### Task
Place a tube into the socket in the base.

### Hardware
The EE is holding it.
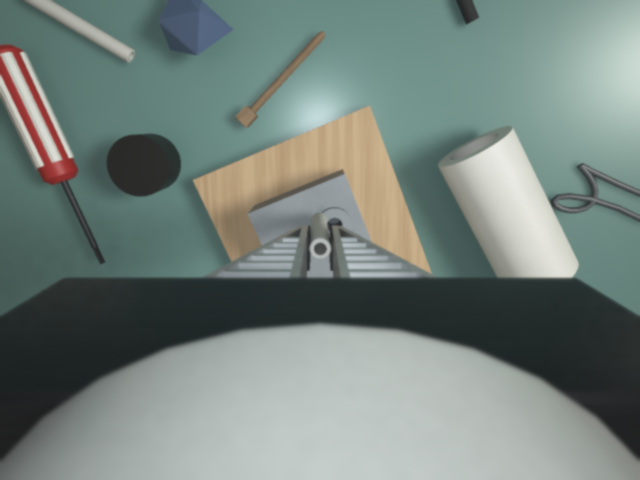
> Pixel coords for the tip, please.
(318, 220)

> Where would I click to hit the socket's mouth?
(334, 225)

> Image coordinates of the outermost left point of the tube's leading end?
(311, 220)

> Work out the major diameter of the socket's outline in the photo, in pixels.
16

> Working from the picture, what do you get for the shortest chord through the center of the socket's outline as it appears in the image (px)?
15

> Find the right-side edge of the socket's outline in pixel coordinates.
(342, 225)

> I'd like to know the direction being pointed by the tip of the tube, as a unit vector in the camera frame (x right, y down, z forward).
[-0.01, -0.19, 0.98]

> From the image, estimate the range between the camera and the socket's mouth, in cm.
22.9 cm

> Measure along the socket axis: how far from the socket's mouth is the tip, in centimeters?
Unclear when looking along the axis: about 0.00 to 0.80 cm. A side view would settle it.

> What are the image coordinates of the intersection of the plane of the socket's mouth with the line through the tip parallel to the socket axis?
(318, 218)

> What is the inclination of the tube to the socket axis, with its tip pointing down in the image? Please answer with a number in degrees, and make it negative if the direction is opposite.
+3.1

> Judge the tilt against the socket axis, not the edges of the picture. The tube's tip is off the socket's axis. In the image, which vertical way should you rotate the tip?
Up

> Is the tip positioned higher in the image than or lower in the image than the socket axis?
Higher

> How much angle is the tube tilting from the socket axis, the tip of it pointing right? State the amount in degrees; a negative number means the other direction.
-0.6

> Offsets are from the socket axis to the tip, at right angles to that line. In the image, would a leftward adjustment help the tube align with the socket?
No

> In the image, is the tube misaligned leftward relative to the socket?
Yes
